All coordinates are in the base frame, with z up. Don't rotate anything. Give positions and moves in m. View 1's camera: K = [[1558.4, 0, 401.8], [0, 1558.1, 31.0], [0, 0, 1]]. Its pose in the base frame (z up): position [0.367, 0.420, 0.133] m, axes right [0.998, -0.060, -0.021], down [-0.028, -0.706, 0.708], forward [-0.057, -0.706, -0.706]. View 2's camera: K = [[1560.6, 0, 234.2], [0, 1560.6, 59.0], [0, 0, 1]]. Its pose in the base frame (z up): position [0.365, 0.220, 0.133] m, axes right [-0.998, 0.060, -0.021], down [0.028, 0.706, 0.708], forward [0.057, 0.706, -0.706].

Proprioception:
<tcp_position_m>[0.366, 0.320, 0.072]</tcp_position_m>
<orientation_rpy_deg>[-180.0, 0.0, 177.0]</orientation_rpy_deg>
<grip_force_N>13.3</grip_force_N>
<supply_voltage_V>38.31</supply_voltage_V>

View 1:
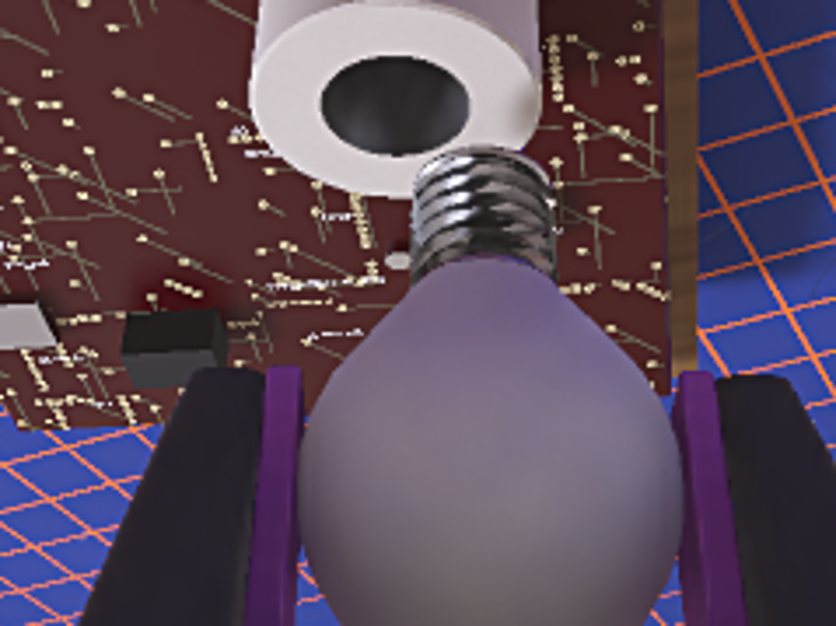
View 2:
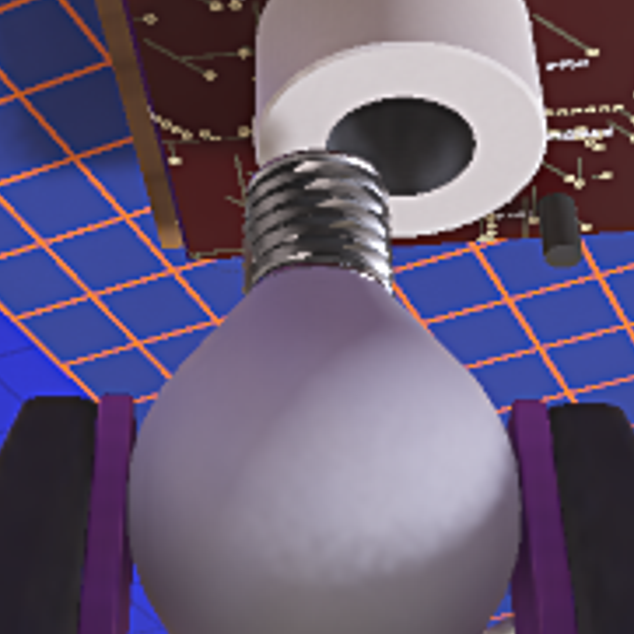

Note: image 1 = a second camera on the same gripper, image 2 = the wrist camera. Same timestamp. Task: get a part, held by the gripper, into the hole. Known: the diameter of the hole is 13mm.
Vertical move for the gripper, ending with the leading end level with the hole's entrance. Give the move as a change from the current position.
[0.000, 0.000, -0.007]
